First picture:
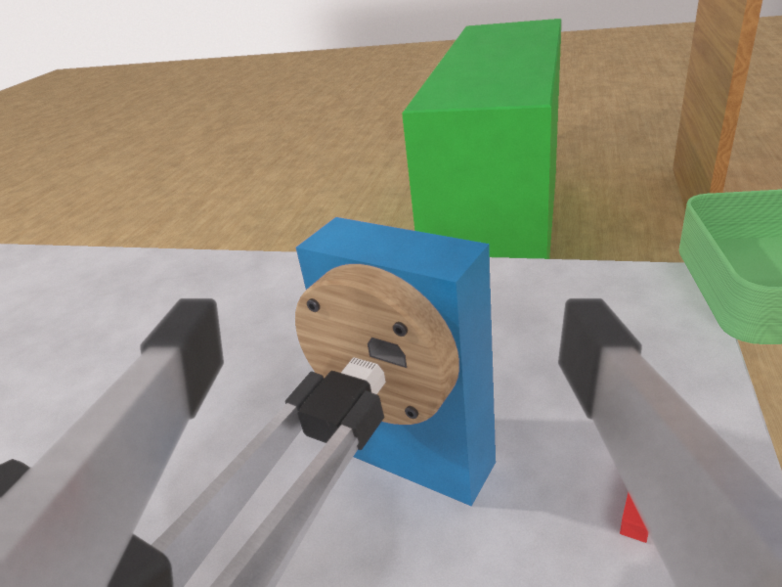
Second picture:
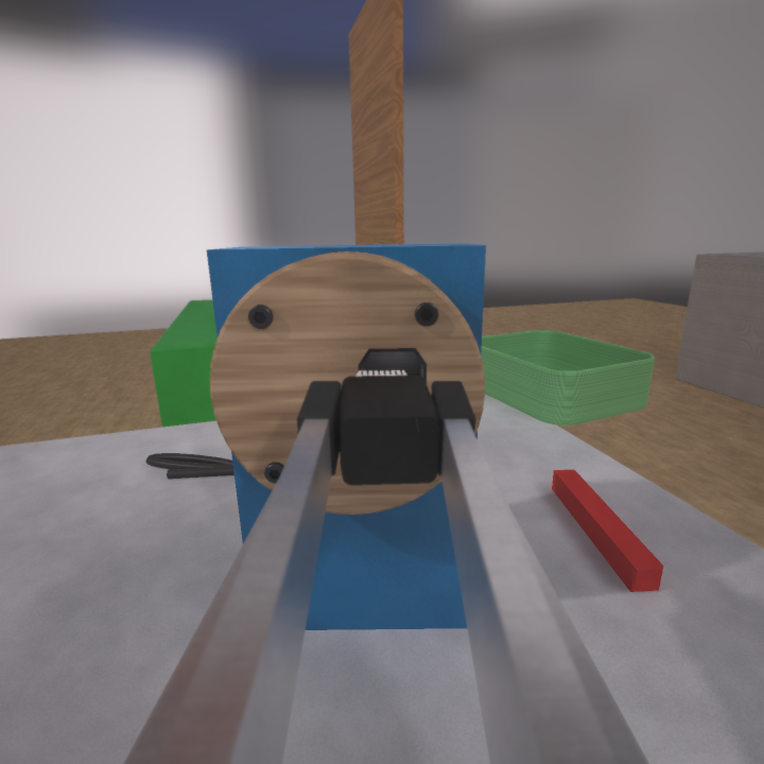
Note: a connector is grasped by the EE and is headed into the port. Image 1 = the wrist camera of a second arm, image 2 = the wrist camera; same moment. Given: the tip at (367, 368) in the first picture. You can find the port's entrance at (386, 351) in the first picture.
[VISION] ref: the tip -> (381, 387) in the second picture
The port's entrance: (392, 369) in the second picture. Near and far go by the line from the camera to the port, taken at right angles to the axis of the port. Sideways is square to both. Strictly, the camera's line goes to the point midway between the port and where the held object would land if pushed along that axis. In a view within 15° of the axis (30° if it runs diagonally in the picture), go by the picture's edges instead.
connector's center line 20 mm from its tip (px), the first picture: (344, 398)
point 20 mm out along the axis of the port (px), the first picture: (362, 378)
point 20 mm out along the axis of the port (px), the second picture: (393, 390)
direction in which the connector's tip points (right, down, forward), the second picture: [-0.05, -0.31, 0.95]
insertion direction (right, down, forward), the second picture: [0.00, -0.29, 0.96]
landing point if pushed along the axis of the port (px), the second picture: (382, 375)
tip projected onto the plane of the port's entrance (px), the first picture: (381, 353)

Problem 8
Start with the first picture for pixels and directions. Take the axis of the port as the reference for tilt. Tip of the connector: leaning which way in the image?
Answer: Left

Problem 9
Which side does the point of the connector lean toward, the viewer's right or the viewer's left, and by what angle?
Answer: The viewer's left, 3°

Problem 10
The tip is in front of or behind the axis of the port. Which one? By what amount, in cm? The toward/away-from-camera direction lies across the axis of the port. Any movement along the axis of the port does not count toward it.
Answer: 0.35 cm behind

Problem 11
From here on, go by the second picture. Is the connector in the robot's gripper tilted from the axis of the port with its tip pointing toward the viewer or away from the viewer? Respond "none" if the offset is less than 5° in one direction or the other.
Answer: none
